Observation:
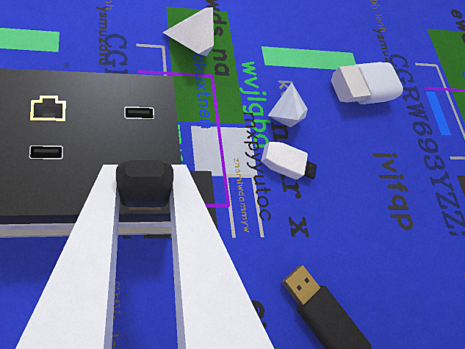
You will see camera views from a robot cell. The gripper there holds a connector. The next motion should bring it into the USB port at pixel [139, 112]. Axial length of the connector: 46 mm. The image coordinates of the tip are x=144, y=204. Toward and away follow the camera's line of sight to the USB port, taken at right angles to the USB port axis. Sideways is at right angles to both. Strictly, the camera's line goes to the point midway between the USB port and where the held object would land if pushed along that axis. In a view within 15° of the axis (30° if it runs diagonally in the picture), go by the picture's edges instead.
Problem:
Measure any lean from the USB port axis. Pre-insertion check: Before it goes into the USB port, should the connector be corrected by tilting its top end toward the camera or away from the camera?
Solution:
Its top end should be tilted 6° away from the camera.
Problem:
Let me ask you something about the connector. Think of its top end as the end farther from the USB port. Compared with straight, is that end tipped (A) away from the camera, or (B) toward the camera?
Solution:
B
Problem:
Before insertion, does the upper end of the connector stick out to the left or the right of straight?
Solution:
left
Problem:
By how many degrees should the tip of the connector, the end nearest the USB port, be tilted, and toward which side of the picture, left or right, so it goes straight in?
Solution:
9° to the left
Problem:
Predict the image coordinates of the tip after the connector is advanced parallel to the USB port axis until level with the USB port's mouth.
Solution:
x=141, y=208
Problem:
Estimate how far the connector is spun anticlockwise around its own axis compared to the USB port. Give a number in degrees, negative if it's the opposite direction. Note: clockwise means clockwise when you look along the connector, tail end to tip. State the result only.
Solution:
-3
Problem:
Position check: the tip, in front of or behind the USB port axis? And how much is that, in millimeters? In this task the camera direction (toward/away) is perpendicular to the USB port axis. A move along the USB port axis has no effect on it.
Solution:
in front, 36.1 mm
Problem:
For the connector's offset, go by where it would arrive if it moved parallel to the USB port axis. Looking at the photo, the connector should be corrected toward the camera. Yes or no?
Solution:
No
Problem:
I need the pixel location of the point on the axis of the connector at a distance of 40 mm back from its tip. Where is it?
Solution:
x=144, y=174
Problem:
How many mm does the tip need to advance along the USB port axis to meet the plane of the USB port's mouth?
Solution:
7.0 mm
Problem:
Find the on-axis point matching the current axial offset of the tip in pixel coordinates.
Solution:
x=142, y=106
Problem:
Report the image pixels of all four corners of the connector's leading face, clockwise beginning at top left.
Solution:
x=128, y=198, x=160, y=198, x=160, y=210, x=128, y=209
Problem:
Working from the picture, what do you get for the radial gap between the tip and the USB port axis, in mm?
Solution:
41.2 mm
